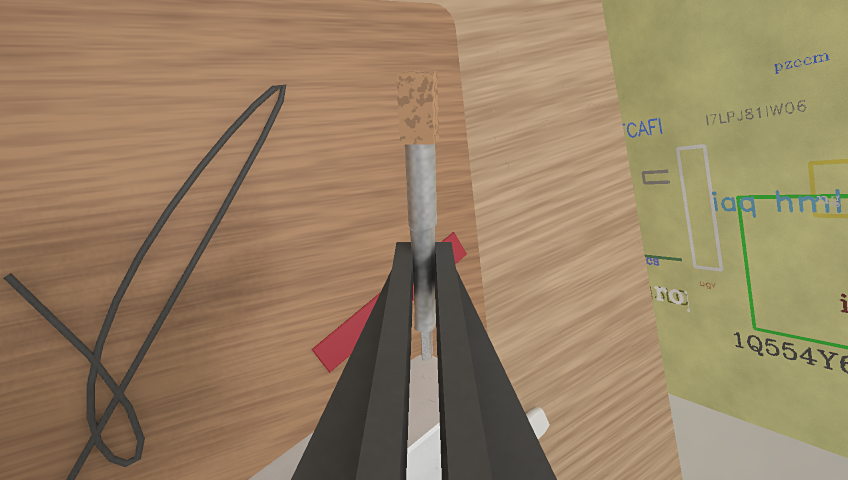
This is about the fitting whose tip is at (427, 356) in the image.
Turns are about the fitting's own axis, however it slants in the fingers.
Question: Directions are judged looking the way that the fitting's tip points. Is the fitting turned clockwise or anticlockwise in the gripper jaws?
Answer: Clockwise
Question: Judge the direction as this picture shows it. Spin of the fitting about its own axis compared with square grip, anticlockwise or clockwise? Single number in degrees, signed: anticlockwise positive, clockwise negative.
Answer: -9
